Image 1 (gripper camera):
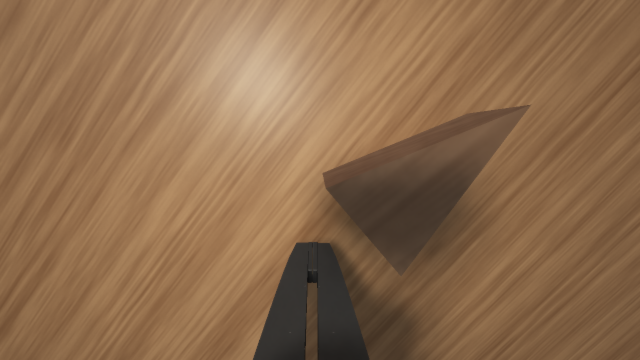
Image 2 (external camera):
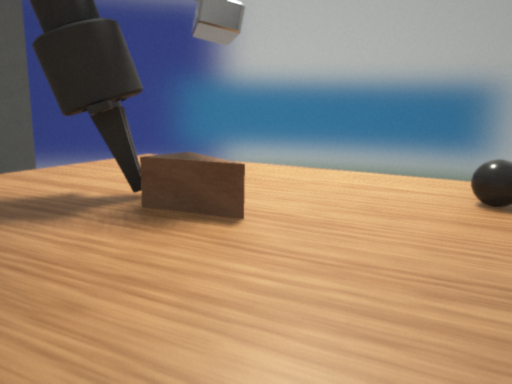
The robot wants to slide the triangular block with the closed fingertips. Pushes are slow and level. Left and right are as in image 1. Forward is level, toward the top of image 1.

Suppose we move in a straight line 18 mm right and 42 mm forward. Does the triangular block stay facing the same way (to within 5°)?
No.
